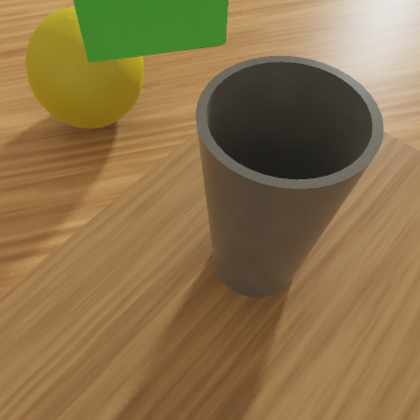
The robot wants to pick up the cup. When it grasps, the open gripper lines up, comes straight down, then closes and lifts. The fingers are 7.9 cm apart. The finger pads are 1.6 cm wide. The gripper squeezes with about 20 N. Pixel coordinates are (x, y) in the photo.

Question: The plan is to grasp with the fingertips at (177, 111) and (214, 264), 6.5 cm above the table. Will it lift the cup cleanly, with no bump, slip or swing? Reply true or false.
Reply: false
